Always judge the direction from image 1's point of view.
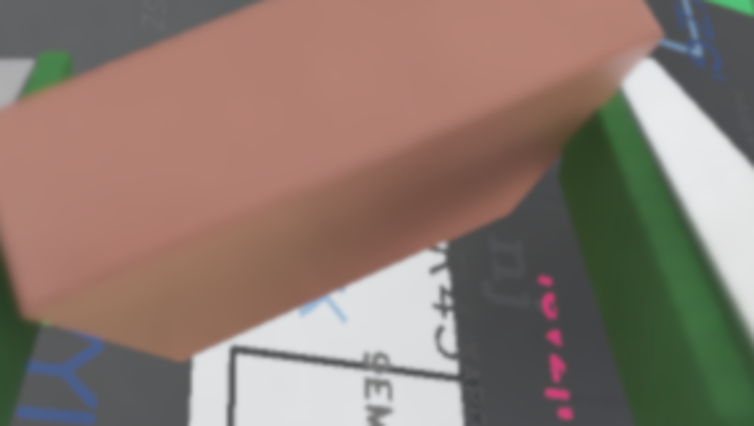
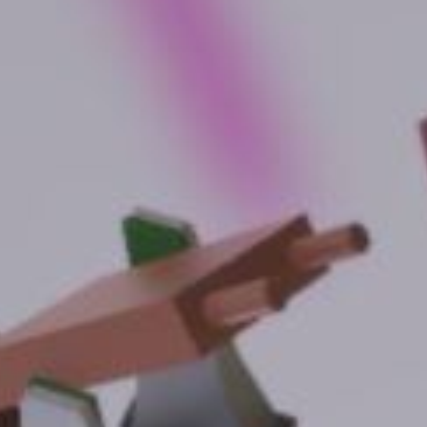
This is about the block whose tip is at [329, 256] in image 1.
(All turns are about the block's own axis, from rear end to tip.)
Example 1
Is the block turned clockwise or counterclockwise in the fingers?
counterclockwise

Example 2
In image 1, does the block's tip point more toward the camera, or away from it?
away

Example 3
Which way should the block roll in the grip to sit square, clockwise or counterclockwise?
clockwise

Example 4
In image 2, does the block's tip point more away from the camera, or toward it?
toward
